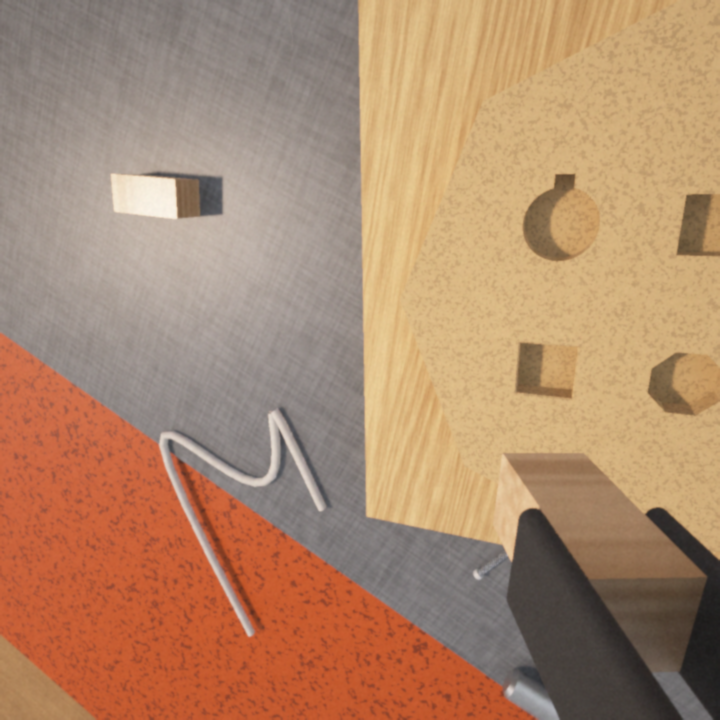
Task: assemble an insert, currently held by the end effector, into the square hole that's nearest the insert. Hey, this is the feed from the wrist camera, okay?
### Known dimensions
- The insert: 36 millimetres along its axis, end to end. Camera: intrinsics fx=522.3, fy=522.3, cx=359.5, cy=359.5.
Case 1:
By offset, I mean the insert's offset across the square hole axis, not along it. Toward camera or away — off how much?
3 mm away from the camera.

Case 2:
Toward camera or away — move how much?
3 mm toward the camera.

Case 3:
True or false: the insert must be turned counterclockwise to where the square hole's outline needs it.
True

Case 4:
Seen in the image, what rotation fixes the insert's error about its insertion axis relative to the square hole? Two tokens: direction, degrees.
anticlockwise 3.1

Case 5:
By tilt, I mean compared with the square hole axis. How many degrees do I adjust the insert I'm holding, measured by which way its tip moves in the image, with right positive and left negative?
24.4°

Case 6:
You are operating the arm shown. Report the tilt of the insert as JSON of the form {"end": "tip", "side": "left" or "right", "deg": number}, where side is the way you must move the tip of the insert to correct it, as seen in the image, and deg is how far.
{"end": "tip", "side": "right", "deg": 24.4}

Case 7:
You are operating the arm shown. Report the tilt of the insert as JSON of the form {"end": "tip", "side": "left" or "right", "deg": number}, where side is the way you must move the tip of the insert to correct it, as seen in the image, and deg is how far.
{"end": "tip", "side": "right", "deg": 24.4}

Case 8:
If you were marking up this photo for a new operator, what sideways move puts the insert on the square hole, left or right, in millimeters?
Left, 1 mm

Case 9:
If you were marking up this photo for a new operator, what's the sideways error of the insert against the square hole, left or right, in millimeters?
Right, 1 mm

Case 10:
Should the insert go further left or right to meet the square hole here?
left
